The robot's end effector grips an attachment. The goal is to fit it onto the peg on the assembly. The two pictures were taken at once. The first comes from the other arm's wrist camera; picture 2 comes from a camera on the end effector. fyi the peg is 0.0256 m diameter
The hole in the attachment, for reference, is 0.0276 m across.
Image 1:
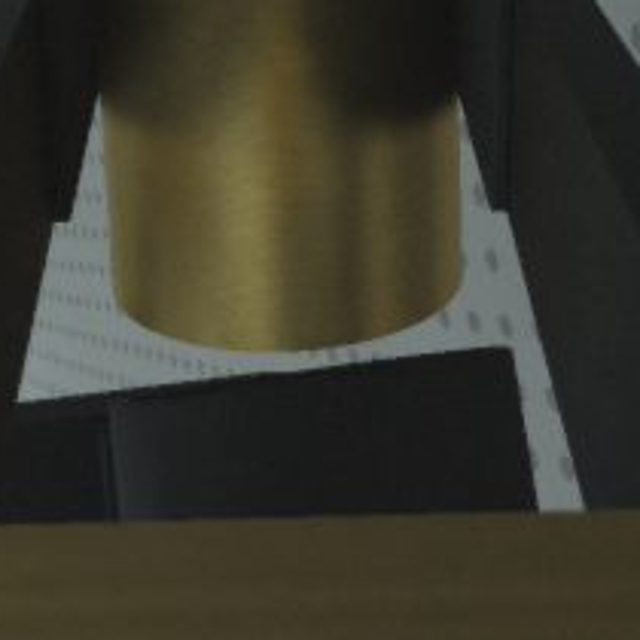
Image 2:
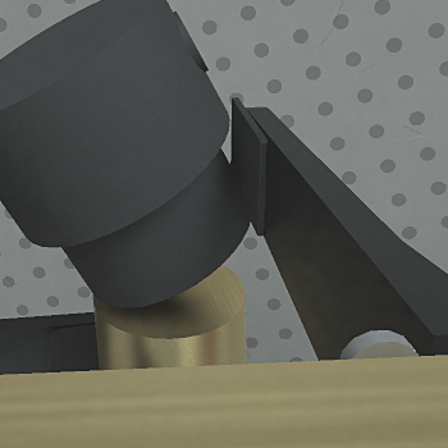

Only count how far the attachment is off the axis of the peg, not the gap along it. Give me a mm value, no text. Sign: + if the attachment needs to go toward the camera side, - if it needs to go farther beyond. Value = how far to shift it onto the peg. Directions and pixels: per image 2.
1.6
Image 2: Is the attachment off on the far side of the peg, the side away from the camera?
Yes
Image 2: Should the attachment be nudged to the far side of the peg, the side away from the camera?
No
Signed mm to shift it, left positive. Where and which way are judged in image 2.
0.6 mm
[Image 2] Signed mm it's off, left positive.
-0.6 mm
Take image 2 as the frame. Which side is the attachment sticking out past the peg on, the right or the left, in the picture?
right
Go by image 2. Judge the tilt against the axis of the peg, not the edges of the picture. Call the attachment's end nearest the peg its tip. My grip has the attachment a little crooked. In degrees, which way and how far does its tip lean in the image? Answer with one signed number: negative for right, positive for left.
-25°
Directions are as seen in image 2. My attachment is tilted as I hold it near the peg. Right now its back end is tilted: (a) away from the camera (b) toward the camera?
b
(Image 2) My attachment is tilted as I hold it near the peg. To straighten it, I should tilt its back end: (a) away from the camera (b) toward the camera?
a
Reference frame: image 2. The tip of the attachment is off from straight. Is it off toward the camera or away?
away
